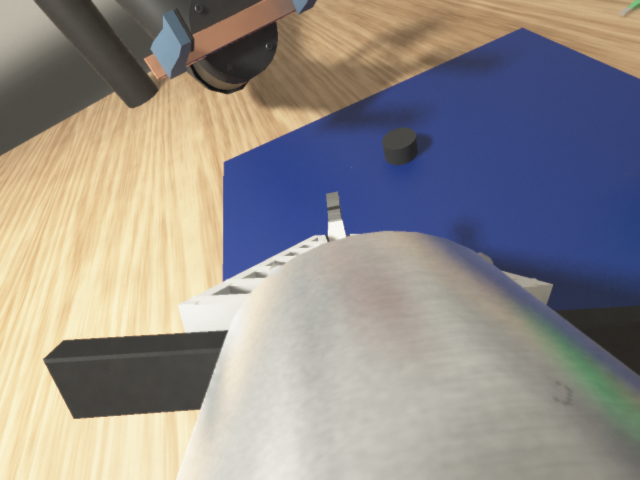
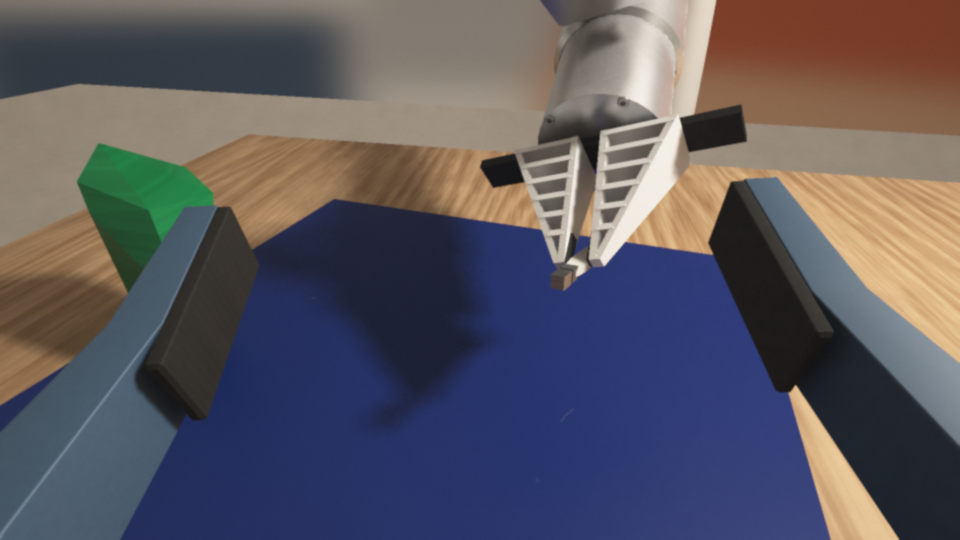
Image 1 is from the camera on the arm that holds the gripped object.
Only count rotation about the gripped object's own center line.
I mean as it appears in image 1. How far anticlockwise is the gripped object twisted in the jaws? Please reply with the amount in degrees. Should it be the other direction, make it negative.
+15
